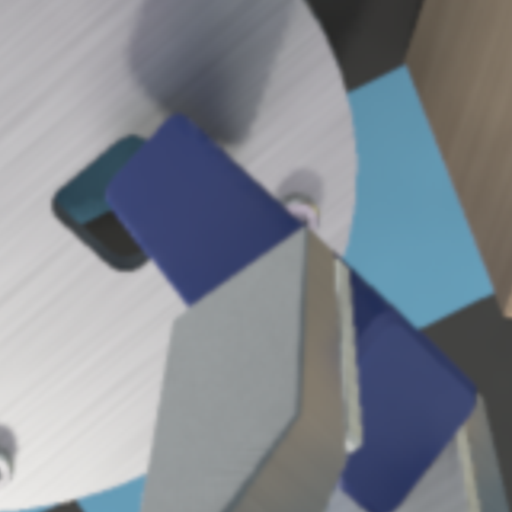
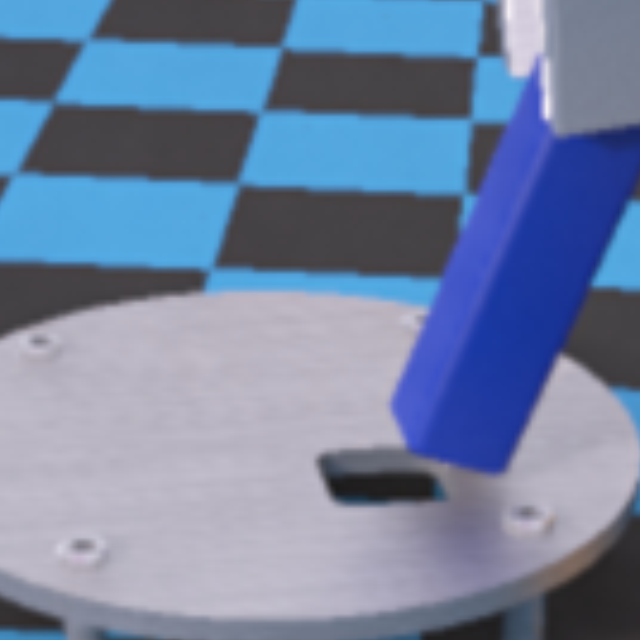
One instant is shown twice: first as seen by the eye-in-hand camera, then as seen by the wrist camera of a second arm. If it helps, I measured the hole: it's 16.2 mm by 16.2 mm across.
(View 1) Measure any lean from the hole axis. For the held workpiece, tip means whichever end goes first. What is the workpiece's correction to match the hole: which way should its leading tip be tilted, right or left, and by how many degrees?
Right, 16 degrees
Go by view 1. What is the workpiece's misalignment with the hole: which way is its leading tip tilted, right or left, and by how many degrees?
Left, 16 degrees
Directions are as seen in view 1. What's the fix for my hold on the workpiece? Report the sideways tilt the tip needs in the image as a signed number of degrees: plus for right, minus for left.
16°
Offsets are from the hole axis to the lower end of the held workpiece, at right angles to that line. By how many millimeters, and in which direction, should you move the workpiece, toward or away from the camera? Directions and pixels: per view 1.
5.2 mm away from the camera
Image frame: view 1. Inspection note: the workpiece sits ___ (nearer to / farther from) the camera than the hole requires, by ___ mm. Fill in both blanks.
Nearer to, 5.2 mm
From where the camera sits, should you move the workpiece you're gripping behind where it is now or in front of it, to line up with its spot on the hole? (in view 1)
Behind
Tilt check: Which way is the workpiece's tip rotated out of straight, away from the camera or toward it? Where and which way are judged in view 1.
The tip is rotated 12° away from the camera.
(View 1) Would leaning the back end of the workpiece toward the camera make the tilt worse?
Yes
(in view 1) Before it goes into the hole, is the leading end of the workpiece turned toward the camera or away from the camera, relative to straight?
away
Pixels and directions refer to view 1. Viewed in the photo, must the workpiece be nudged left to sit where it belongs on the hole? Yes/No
Yes
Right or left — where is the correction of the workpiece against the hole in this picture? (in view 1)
Left
